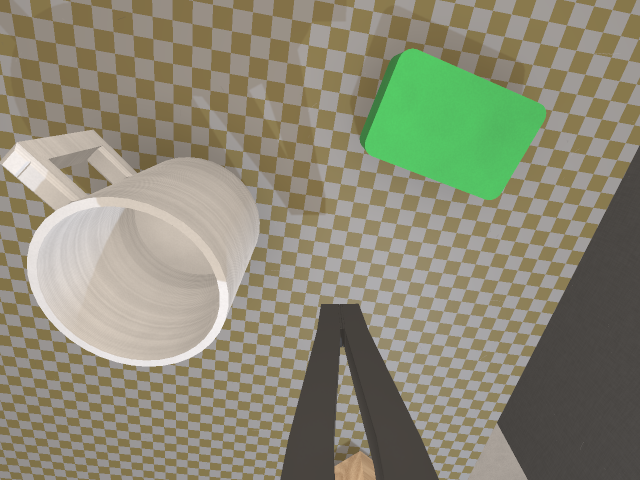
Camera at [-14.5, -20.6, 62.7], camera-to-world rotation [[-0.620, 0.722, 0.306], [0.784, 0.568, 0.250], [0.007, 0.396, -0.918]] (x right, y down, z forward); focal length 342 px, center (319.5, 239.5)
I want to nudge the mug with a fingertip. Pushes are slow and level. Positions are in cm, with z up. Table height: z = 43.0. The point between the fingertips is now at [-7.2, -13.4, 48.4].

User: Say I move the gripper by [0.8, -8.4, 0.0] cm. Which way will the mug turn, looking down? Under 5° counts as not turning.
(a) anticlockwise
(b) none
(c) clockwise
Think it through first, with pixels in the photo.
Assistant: The push goes from [339, 312] to [183, 228].
In the photo, it goes mostly left.
The center of mass is at [166, 235]. Projected to the push's height, it's at [148, 252].
The push's line passes above the center of mass.
Pushing left, above the center of mass, turns it counterclockwise.
Answer: a
